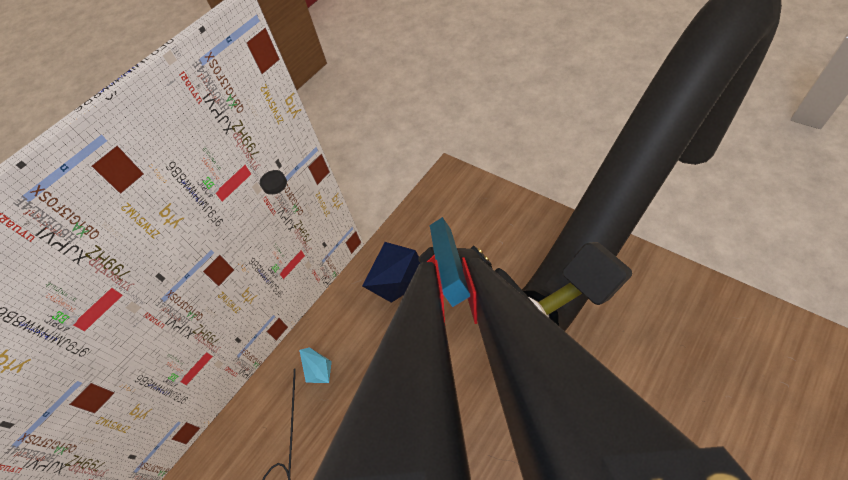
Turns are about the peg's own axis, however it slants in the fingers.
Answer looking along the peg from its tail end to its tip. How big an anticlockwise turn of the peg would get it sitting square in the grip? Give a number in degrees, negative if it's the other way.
-29
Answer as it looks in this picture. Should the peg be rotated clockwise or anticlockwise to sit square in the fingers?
Clockwise
